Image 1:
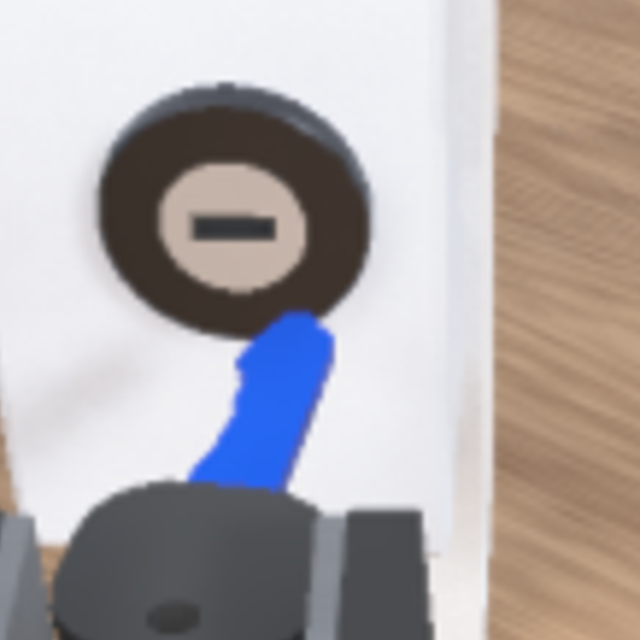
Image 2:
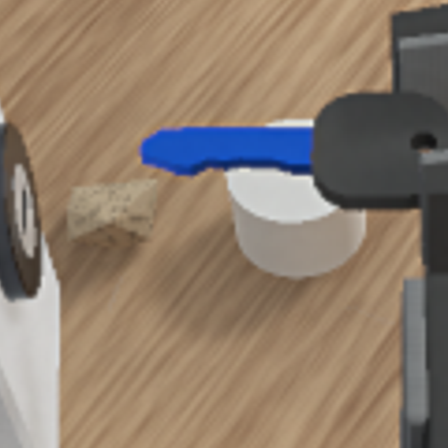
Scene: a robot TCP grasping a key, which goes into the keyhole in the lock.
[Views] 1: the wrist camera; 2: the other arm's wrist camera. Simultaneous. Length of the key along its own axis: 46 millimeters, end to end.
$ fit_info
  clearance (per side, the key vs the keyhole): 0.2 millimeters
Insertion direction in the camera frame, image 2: [-0.99, 0.10, -0.02]
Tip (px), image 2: (142, 152)
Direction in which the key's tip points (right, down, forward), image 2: [-1.00, 0.00, 0.05]
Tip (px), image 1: (300, 325)
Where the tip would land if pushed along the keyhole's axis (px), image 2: (23, 164)
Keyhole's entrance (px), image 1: (232, 227)
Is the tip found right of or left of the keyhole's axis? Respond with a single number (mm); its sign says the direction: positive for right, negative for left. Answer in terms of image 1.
+8
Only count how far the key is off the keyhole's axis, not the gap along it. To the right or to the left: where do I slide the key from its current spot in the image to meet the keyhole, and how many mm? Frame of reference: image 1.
To the left, 8 mm
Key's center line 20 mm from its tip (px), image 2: (276, 151)
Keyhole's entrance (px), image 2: (24, 210)
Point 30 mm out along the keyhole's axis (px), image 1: (191, 418)
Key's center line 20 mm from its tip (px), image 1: (245, 461)
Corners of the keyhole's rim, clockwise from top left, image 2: (22, 183), (27, 196), (25, 238), (21, 225)
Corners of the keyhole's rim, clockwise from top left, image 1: (189, 214), (274, 215), (276, 241), (191, 239)
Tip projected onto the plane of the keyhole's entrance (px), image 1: (318, 219)
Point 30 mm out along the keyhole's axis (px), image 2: (229, 190)
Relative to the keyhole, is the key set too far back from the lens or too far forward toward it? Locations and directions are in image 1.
Too far forward toward the lens, 3 mm.
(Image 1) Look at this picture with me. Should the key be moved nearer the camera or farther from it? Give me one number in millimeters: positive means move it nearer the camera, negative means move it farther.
-3 mm
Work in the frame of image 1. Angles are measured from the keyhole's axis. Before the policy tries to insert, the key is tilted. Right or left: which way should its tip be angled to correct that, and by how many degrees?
Left, 7 degrees
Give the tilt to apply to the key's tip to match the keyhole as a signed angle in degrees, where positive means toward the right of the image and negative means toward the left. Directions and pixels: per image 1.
-7°
